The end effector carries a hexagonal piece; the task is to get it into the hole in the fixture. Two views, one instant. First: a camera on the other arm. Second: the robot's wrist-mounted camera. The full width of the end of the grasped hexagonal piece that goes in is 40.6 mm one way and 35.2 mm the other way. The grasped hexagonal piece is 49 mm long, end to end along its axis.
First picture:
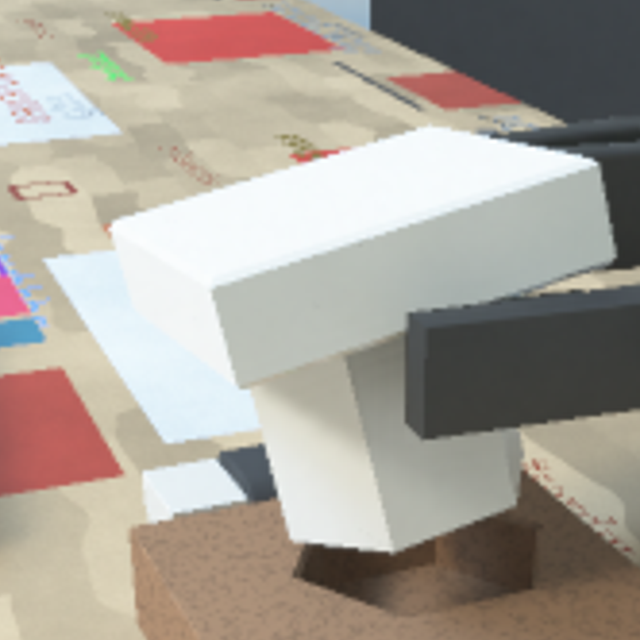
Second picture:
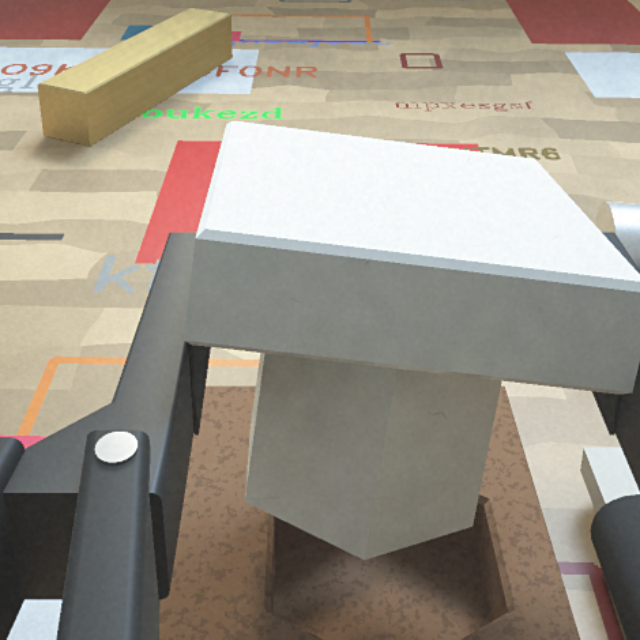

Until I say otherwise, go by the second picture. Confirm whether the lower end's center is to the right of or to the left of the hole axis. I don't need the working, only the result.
Left

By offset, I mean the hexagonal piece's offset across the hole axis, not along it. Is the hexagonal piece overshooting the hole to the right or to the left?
left

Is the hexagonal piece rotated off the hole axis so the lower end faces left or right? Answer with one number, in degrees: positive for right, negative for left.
-7

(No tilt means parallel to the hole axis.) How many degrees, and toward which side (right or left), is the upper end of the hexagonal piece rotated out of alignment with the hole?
7° to the right

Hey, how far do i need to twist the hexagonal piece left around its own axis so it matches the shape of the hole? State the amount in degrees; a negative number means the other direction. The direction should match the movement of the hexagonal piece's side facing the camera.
0

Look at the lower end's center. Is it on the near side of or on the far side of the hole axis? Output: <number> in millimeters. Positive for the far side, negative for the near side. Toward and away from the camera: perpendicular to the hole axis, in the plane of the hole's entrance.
3.5

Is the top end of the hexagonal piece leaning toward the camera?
No

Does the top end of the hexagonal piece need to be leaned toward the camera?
Yes
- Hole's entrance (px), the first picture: (421, 549)
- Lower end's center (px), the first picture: (410, 495)
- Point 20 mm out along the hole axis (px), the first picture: (420, 437)
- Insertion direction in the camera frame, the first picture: [0.00, 0.91, 0.41]
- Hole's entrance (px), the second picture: (384, 551)
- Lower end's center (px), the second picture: (354, 473)
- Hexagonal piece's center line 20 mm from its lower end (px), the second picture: (373, 362)
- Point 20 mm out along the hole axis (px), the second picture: (388, 457)
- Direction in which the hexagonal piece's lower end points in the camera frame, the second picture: [-0.13, 0.96, 0.23]
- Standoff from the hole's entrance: 12.7 mm
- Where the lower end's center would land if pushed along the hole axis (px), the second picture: (353, 531)
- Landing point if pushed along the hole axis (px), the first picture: (411, 567)
